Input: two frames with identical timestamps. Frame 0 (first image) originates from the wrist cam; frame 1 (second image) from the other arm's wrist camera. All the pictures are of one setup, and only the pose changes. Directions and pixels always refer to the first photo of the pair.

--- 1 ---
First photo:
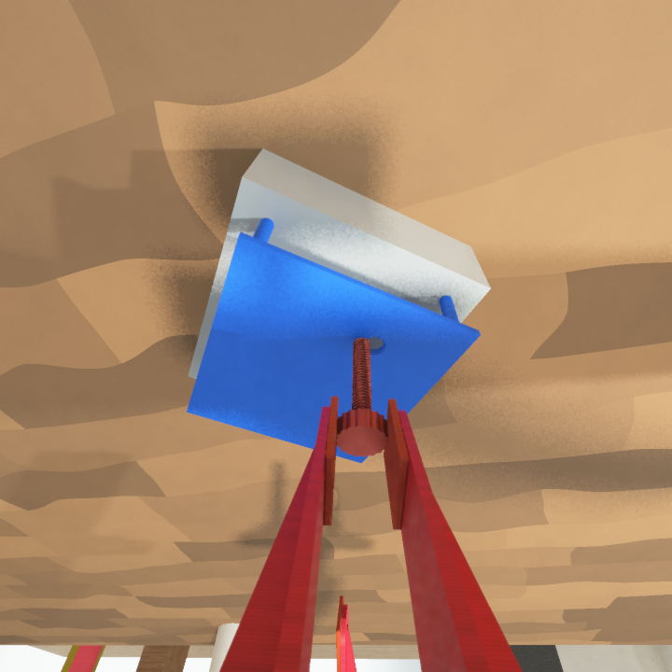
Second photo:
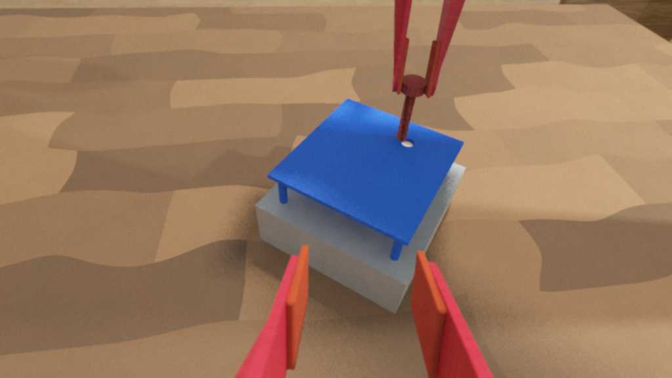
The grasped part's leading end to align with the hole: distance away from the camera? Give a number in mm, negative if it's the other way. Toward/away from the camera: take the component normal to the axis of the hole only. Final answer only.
+2.2

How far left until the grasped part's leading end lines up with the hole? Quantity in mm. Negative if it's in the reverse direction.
-4.2

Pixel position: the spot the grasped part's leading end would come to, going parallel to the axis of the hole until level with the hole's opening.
[361, 341]

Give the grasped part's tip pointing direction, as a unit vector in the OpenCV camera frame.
[0.05, -0.65, 0.76]

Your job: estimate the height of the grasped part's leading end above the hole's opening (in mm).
0.9 mm

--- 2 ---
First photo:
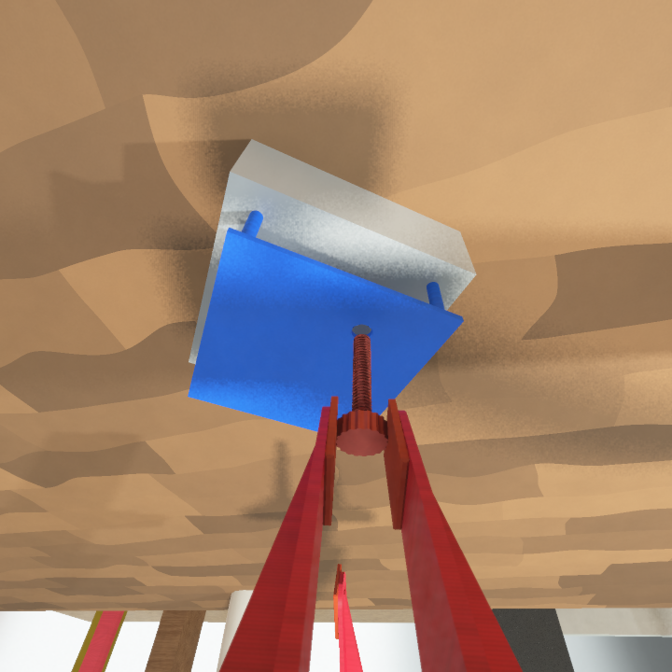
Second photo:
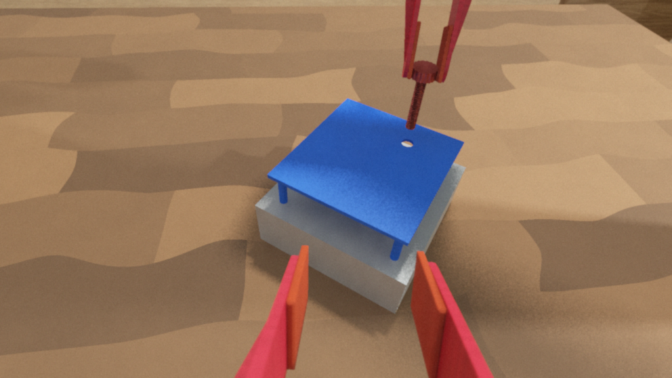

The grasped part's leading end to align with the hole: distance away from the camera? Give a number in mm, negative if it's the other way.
+4.5

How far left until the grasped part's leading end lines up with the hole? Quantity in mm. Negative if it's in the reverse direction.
+0.1

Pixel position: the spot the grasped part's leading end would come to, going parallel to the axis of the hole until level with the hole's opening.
[362, 324]

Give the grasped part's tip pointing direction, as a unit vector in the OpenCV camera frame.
[0.05, -0.69, 0.72]

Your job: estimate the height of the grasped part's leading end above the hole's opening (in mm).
8.2 mm

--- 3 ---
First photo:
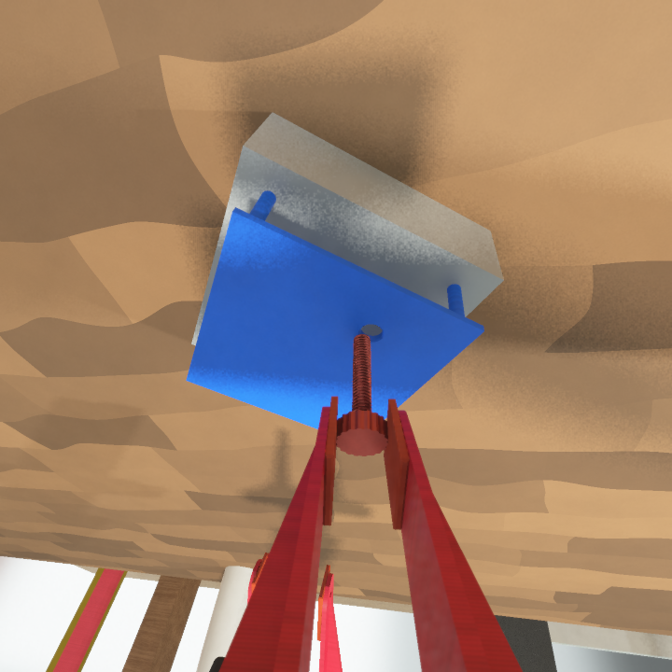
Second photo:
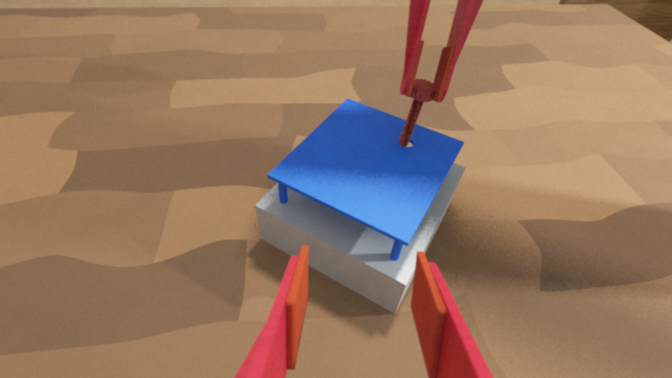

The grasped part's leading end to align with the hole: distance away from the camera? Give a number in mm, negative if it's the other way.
-2.8

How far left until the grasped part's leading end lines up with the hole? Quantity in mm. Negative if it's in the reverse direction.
-2.9

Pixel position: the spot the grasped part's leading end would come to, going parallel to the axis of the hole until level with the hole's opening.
[362, 338]

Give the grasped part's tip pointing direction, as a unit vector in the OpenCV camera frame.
[0.05, -0.69, 0.72]

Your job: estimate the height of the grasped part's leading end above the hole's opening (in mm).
0.8 mm

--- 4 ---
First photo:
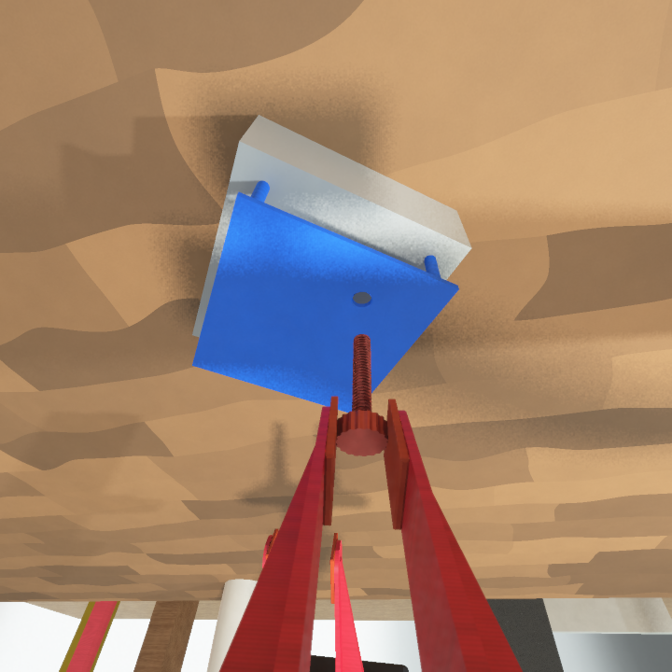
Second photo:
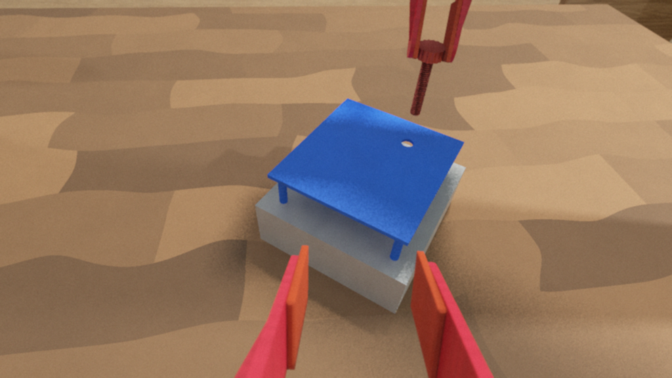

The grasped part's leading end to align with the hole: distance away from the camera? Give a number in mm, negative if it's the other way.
0.0

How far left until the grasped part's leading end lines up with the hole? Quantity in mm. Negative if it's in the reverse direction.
0.0

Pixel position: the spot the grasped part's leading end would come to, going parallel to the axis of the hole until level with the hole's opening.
[362, 300]

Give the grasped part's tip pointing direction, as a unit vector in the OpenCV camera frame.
[0.05, -0.69, 0.72]

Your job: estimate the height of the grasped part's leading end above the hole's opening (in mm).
21.8 mm

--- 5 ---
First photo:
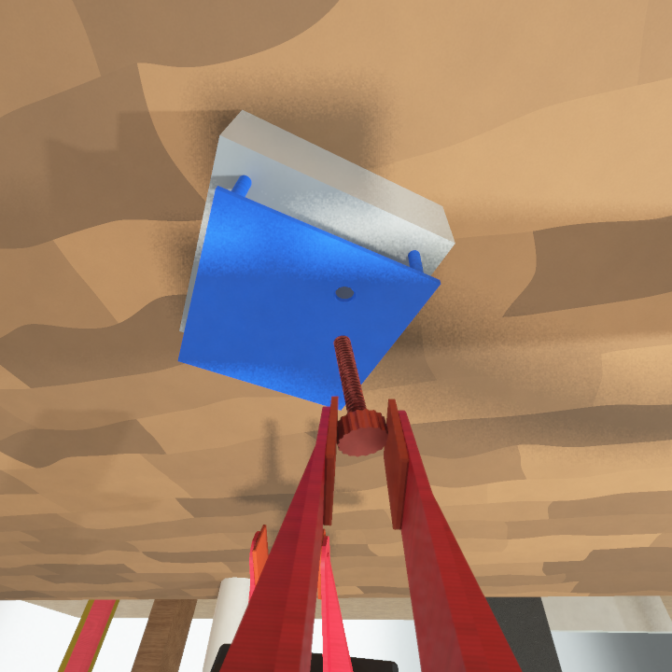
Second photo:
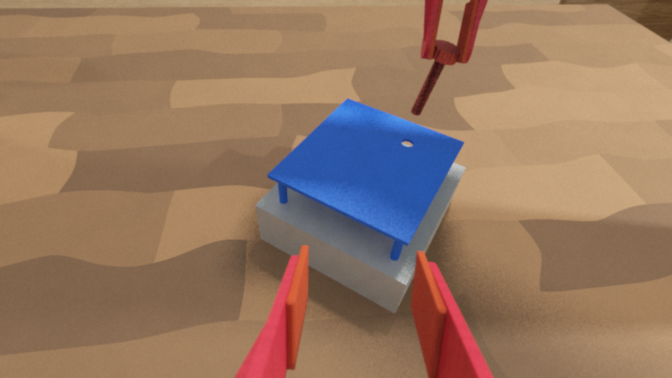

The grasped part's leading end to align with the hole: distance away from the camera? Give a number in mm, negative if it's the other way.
-2.0

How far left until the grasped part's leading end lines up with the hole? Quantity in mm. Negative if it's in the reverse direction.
0.0

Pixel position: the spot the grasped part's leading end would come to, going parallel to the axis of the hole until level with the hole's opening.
[344, 299]

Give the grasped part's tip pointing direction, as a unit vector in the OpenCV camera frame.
[-0.14, -0.67, 0.73]

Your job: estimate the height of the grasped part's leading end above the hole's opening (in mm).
23.5 mm
